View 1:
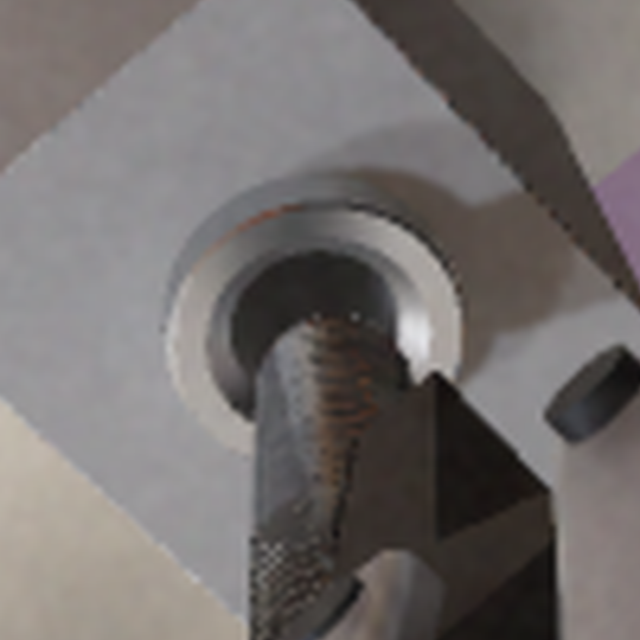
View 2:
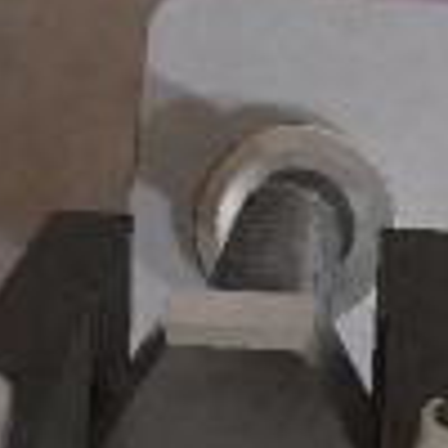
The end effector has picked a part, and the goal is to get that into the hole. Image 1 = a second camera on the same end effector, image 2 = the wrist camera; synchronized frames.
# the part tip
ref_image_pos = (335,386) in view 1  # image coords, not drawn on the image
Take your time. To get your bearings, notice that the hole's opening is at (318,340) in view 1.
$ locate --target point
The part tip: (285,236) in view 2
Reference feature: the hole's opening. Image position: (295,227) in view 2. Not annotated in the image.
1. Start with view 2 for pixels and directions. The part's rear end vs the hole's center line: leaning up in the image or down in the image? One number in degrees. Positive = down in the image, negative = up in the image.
9

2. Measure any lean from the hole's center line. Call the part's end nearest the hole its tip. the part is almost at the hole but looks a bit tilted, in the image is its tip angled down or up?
its tip is angled up.

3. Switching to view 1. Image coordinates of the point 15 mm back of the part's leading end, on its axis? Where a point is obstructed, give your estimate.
(338,461)

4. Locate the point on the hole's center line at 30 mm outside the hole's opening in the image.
(367,532)

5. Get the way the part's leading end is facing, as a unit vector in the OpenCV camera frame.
[-0.05, -0.33, 0.94]

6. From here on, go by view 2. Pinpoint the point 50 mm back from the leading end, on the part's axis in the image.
(254,361)

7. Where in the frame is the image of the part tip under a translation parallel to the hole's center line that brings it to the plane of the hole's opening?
(288,231)

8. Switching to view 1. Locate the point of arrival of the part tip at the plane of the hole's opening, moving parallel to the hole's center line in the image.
(321,330)
